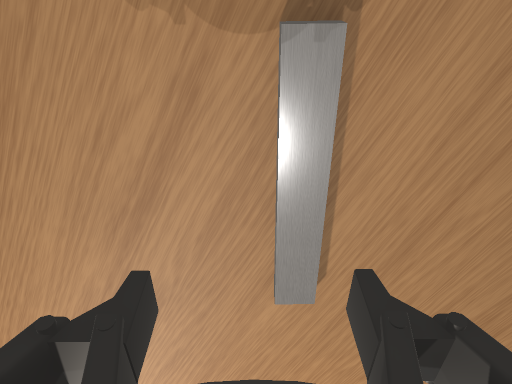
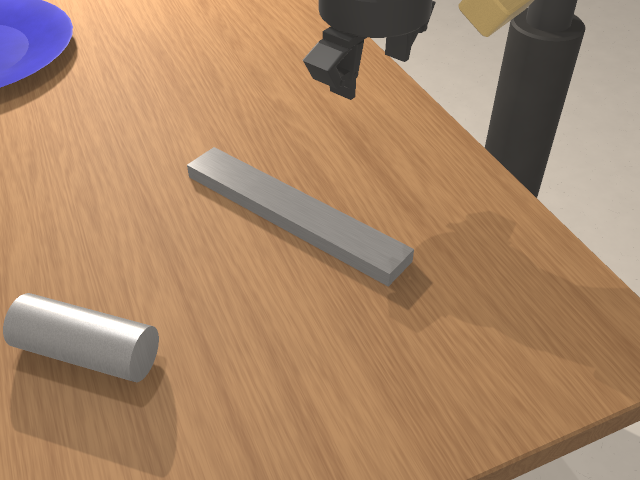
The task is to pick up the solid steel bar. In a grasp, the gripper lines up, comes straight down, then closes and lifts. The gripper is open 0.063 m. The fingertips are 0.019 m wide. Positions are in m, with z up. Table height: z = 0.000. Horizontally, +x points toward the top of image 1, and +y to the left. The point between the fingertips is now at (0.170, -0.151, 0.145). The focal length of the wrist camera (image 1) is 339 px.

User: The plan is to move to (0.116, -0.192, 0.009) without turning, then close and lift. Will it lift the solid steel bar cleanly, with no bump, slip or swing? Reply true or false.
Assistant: true

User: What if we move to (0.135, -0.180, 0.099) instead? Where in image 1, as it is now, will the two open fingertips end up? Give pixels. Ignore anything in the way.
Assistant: (248, 266) and (376, 265)

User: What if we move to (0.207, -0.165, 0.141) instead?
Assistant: (186, 184) and (416, 183)

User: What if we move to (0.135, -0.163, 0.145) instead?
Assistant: (202, 354) and (369, 353)

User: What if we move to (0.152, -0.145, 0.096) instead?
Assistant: (173, 235) and (306, 234)
